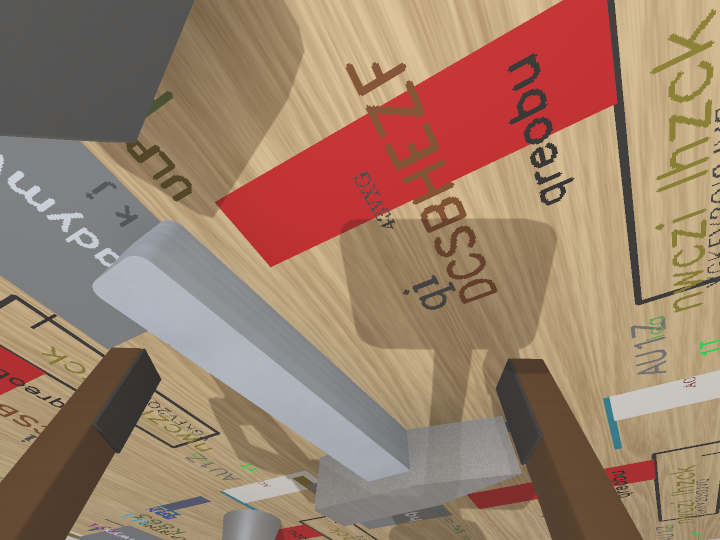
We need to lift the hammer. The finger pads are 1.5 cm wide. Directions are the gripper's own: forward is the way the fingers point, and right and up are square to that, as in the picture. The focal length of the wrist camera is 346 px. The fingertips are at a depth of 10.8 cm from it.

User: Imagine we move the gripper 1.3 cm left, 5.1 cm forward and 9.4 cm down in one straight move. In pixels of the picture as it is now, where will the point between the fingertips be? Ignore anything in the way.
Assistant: (319, 397)

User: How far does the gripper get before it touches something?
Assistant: About 5.8 cm

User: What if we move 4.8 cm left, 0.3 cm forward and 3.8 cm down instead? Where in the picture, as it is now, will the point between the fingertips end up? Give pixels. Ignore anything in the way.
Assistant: (207, 421)

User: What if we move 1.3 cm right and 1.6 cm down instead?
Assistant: (368, 400)
